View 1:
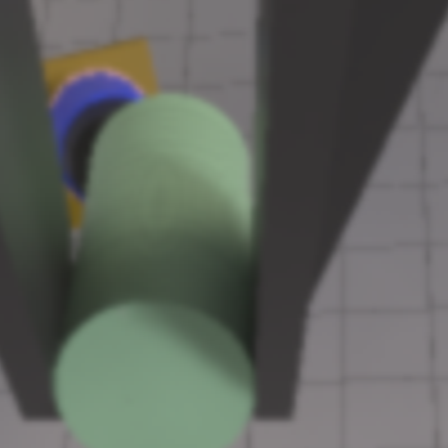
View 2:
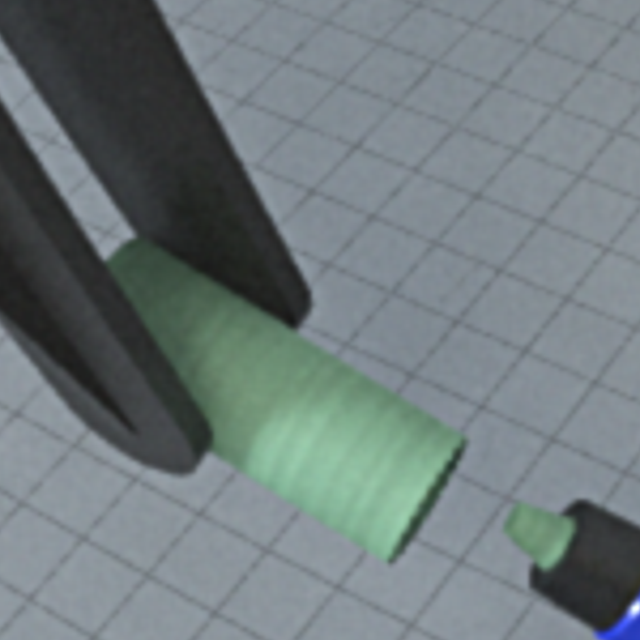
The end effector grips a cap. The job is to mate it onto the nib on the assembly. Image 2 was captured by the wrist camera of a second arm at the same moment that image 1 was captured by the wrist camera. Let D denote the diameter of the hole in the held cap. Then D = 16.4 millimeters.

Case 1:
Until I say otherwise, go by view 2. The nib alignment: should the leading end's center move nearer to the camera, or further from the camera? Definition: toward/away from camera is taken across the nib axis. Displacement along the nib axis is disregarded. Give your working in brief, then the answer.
Leading end at (430, 501), nib at (512, 517)
Gap along the axis ≈ 11.2 mm
Pushed straight on, it lands at (503, 544)
Its miss has a component of 6.4 px nearer to the camera
Scale that way ≈ 2.1 px/mm
Offset = 6.4 / 2.1 = 3.0 mm
=> further

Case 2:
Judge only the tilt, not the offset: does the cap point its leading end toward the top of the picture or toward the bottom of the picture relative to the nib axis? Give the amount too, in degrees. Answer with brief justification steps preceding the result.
Leading end at (430, 501)
30 mm back along its center line: (233, 379)
If it were straight, that would be at (227, 382)
The difference has a component of 4.8 px toward the top of the picture
At about 7.9 px/mm, that's 4.8 / 7.9 = 0.6 mm
Its tail end leans asin(0.6 / 30) = 1° that way, so its leading end points toward the bottom of the picture
=> down, 1°

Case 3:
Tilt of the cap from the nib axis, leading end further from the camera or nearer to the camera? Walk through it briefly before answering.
If it were straight, the cap would be seen about 77° from end-on
It's seen about 95° from end-on
Its tail end leans 95 - 77 = 18° further from the camera, so its leading end points nearer to the camera
=> nearer

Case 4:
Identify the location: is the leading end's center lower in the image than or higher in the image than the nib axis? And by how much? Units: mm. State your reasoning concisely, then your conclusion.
Leading end at (430, 501), nib at (512, 517)
Gap along the axis ≈ 11.2 mm
Pushed straight on, it lands at (503, 544)
Its miss has a component of 27.6 px toward the bottom of the picture
Scale that way ≈ 7.72 px/mm
Offset = 27.6 / 7.72 = 3.6 mm
=> lower, 3.6 mm
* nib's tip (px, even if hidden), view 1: (127, 170)
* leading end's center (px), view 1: (170, 169)
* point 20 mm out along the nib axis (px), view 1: (140, 193)
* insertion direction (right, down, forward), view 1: [-0.13, -0.38, 0.92]
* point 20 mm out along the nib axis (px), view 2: (381, 440)
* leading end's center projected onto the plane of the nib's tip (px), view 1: (161, 158)

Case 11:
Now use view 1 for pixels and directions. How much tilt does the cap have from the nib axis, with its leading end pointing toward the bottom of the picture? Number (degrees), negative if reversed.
-16
